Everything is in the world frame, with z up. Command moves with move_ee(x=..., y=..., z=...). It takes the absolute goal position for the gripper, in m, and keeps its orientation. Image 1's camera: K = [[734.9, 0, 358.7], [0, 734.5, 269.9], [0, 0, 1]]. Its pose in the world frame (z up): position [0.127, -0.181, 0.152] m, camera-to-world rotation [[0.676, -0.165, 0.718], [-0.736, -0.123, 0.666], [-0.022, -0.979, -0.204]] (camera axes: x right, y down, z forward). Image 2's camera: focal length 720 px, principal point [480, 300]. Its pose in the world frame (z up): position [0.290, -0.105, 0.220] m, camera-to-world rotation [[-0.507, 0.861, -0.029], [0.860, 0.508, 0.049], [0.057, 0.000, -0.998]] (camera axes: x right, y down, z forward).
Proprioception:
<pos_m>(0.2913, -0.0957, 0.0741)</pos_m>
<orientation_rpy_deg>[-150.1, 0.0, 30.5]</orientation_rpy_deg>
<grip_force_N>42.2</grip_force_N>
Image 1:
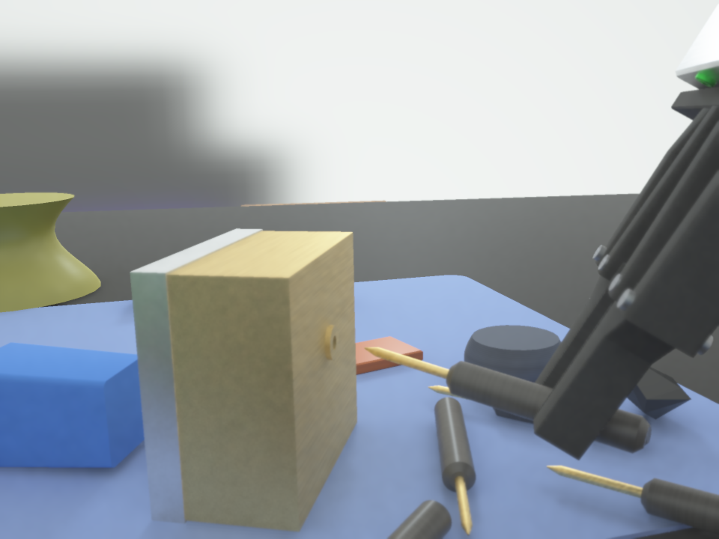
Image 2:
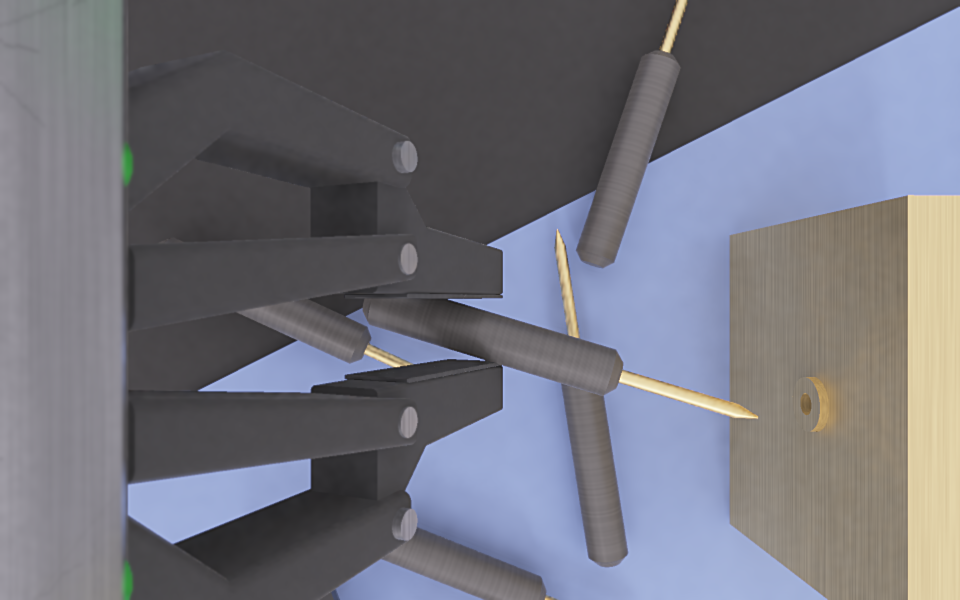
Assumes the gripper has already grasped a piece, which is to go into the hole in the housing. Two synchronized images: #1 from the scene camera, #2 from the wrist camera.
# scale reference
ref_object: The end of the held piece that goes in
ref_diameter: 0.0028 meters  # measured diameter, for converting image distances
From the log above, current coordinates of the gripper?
(0.2913, -0.0957, 0.0741)
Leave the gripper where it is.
move_ee(x=0.2913, y=-0.0957, z=0.0741)
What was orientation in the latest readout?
[-150.1, 0.0, 30.5]
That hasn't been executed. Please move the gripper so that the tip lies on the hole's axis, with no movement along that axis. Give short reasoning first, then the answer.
Now at (0.2913, -0.0957, 0.0741)
Move by (-0.0024, -0.0014, 0.0021)
x: 0.2913 - 0.0024 = 0.2889
y: -0.0957 - 0.0014 = -0.0971
z: 0.0741 + 0.0021 = 0.0762
So: move_ee(x=0.2889, y=-0.0971, z=0.0762)
